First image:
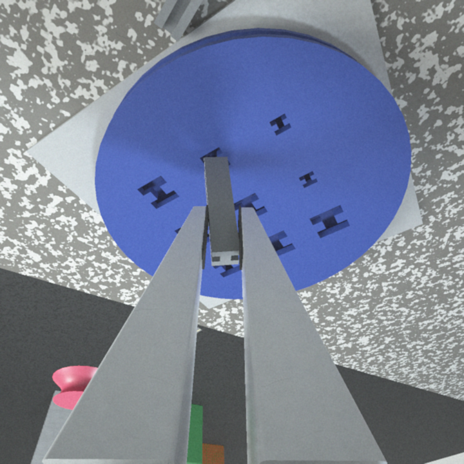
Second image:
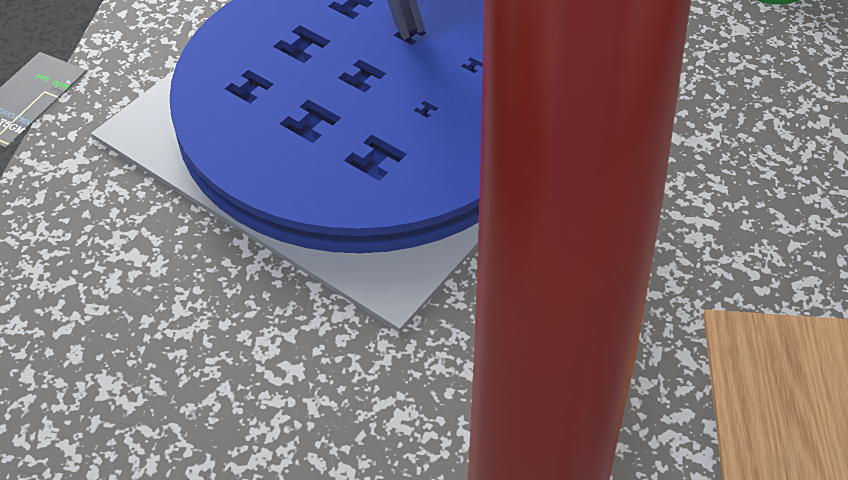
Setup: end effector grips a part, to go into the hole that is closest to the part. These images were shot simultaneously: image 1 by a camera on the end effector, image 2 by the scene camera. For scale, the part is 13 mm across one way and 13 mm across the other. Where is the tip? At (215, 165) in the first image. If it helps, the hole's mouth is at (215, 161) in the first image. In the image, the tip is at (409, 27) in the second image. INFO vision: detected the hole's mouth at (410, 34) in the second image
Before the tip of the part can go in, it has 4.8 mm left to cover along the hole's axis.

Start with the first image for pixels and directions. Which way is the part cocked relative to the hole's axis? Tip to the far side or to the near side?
Near side
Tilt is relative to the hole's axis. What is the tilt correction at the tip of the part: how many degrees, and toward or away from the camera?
14.0° away from the camera
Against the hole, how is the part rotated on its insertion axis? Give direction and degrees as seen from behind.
Clockwise 32.6°
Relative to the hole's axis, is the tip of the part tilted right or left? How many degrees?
Left, 2.9 deg
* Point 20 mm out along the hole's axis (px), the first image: (216, 180)
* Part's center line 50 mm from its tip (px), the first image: (223, 238)
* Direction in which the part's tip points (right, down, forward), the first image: [-0.11, -0.83, 0.55]
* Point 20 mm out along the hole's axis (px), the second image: (409, 4)
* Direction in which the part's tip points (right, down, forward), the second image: [0.19, 0.49, 0.85]
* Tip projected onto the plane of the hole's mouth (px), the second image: (410, 34)
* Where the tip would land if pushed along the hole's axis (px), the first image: (215, 161)
